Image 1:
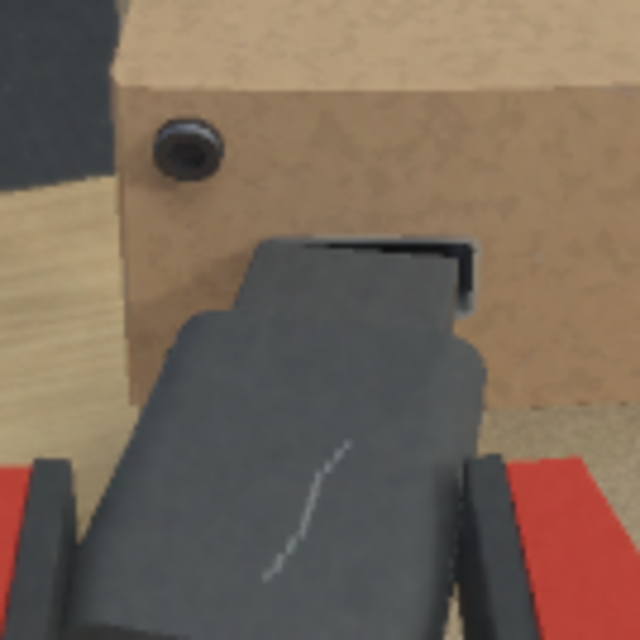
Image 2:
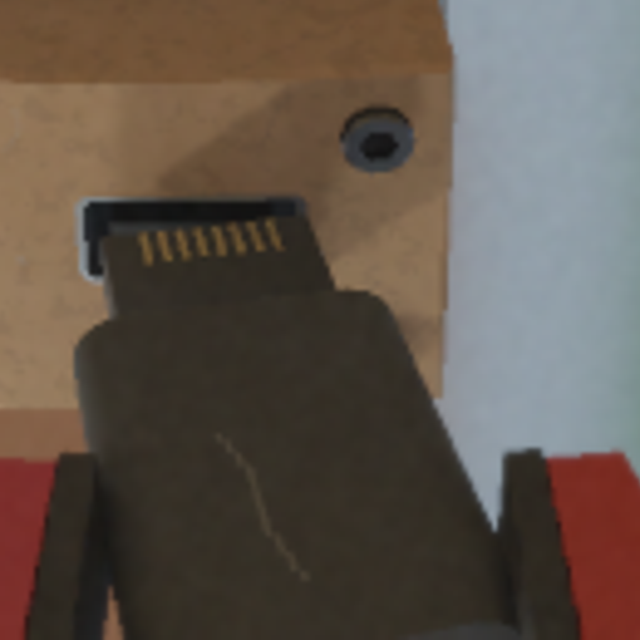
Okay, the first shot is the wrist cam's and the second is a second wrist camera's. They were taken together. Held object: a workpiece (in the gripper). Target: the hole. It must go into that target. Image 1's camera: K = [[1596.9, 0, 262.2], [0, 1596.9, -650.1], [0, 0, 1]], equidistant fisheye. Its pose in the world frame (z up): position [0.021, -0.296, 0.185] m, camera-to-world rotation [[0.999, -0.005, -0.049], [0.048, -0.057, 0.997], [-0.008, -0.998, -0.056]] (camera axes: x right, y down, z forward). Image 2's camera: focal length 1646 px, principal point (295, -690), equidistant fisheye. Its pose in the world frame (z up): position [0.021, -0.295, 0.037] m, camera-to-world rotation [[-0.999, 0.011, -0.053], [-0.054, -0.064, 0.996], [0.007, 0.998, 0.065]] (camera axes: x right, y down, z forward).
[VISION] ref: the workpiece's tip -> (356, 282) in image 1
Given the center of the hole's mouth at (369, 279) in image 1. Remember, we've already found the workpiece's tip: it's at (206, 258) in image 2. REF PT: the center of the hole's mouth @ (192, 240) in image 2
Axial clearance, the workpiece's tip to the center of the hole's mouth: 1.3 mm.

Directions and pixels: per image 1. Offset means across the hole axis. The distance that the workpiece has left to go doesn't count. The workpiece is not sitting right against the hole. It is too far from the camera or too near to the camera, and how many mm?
Too near to the camera, by 1 mm.
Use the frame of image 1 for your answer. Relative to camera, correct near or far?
Far
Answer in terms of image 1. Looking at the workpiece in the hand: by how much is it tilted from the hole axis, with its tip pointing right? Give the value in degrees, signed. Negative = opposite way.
9
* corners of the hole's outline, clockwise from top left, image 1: (265, 242), (474, 241), (470, 313), (266, 314)
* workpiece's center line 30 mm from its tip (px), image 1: (273, 556)
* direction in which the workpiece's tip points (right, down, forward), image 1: [0.21, -0.04, 0.98]
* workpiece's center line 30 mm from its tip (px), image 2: (297, 550)
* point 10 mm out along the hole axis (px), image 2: (192, 323)
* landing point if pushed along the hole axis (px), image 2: (205, 248)
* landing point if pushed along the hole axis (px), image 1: (356, 272)
